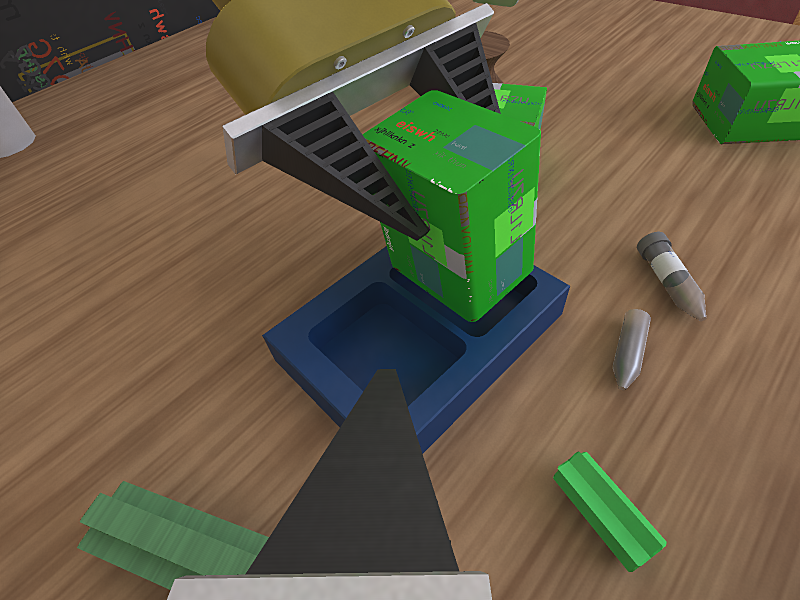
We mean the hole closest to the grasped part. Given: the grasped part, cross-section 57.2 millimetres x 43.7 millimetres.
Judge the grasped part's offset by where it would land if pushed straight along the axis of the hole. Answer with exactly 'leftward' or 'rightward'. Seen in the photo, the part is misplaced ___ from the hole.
leftward

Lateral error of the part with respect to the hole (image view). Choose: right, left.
Left

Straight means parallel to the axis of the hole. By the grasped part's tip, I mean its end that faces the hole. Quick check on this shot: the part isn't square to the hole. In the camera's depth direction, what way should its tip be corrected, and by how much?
Toward the camera, 2°

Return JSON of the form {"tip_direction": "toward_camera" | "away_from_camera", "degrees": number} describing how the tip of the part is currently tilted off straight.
{"tip_direction": "away_from_camera", "degrees": 2}

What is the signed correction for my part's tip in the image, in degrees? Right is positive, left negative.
-5°

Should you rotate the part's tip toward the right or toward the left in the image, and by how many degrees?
Toward the left, 5°

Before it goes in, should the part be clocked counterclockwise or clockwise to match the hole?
counterclockwise

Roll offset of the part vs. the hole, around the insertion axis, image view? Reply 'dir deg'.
cw 2
